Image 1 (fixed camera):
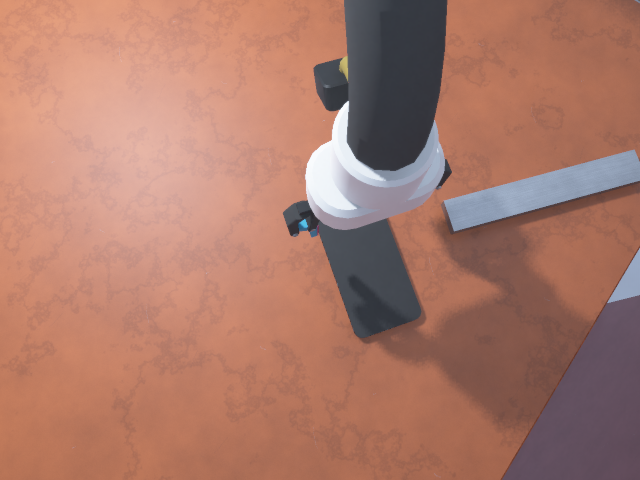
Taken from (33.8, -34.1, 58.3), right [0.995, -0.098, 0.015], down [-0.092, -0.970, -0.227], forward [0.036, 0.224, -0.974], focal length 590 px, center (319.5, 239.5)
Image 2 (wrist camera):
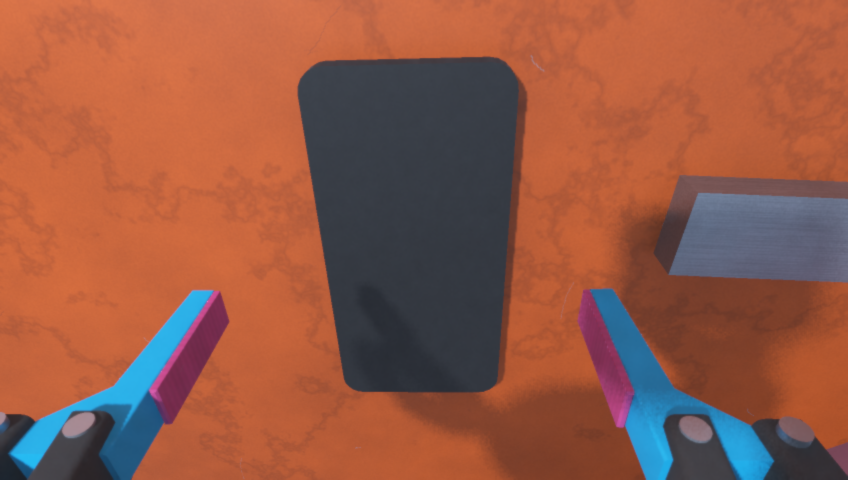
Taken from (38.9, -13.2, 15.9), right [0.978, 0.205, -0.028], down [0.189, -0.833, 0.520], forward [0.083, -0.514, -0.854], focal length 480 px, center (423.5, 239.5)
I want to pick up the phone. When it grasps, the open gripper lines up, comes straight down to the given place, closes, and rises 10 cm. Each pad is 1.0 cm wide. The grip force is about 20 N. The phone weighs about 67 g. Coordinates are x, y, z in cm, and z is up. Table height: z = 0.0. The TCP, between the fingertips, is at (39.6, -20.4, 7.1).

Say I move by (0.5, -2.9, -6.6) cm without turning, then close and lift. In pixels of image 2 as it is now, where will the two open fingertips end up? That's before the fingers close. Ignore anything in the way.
(304, 256) and (521, 255)

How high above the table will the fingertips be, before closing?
0.5 cm

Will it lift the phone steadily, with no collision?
Yes

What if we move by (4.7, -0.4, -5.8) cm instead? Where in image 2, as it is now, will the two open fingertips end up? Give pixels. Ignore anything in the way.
(421, 233) and (661, 231)

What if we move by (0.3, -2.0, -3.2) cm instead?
(274, 291) and (539, 290)

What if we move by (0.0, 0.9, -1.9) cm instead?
(253, 233) and (574, 230)

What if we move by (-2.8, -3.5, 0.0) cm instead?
(123, 384) and (432, 386)

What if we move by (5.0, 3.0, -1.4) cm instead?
(455, 210) and (813, 206)

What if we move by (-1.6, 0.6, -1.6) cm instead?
(186, 238) and (514, 236)

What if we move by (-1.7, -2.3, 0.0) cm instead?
(162, 363) and (483, 363)

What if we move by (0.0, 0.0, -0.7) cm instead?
(235, 289) and (573, 287)
